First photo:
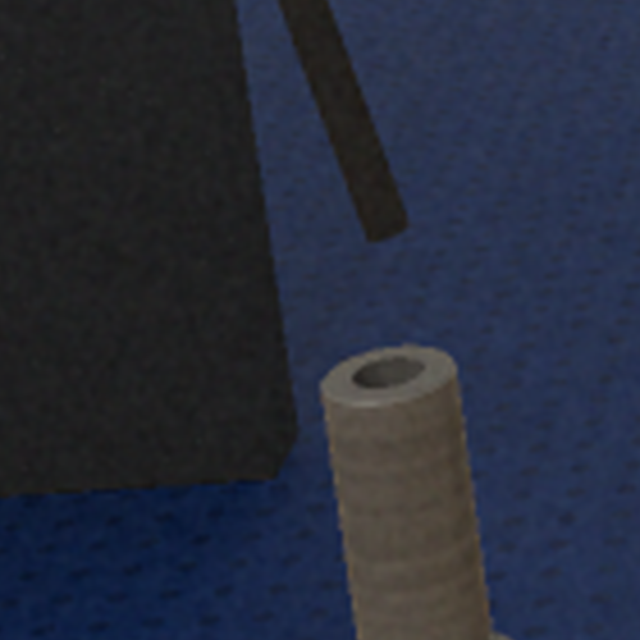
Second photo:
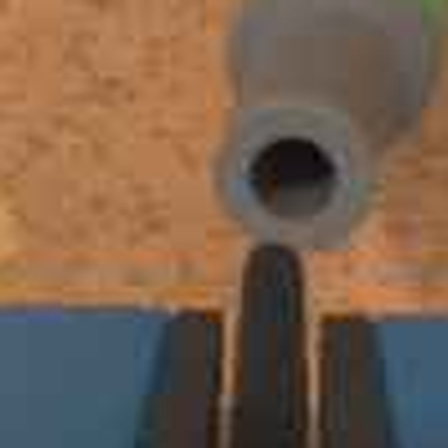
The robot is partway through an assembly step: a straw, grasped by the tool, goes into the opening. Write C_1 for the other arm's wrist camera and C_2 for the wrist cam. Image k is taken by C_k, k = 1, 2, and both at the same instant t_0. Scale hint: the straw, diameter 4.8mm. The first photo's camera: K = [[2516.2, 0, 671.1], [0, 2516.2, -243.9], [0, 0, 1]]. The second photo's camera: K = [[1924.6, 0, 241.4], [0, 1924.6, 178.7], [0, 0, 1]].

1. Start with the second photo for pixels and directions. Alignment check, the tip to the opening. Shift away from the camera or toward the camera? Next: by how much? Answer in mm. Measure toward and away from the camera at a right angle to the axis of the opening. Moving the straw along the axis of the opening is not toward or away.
2.5 mm toward
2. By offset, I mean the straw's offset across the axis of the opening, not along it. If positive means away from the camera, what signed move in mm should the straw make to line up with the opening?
-2.5 mm
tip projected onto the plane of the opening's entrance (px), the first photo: [406, 363]
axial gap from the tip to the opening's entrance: 14.7 mm
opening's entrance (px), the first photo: [388, 372]
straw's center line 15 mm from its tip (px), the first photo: [340, 101]
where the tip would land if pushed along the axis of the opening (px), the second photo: [293, 207]
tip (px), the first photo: [388, 230]
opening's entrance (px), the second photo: [292, 178]
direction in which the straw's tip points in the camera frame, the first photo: [0.31, 0.93, 0.21]
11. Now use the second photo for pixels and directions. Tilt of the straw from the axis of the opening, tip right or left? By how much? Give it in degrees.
3 degrees left
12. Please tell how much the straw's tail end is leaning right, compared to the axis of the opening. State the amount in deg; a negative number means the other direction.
3
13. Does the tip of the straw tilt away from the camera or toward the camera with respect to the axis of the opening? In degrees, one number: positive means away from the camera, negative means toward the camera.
11
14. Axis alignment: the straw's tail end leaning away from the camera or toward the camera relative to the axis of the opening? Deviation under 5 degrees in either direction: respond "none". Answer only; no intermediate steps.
toward
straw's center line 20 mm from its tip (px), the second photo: [271, 334]
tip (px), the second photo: [273, 271]
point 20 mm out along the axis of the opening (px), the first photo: [362, 190]
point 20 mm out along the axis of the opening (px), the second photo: [263, 266]
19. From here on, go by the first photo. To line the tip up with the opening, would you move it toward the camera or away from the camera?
toward
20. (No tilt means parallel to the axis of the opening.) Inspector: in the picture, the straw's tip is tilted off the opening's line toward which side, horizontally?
Right
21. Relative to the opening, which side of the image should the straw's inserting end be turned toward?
Left
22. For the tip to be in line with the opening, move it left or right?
left
